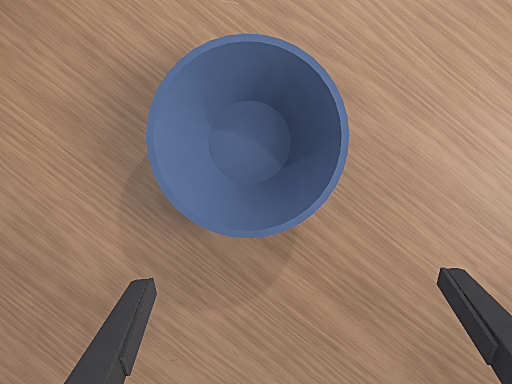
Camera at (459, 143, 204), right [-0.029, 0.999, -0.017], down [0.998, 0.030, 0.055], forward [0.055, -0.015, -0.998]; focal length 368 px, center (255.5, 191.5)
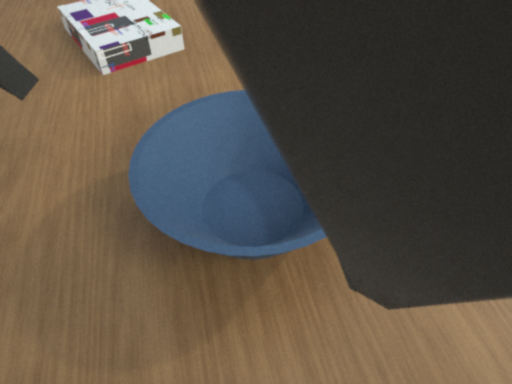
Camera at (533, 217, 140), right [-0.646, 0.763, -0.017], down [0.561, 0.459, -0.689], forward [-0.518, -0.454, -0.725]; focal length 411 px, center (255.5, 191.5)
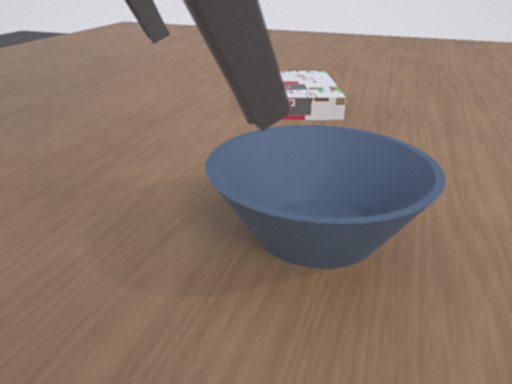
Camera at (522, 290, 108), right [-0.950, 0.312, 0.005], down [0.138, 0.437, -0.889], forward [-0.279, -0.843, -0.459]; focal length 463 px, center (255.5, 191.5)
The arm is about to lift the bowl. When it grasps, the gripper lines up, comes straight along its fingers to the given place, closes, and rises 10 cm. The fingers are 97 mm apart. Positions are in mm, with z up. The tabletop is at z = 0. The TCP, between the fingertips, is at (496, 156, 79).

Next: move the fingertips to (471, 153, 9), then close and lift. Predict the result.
A finger catches its edge, and pushes it aside.

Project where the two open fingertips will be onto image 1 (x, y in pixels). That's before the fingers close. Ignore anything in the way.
(188, 197) and (371, 190)
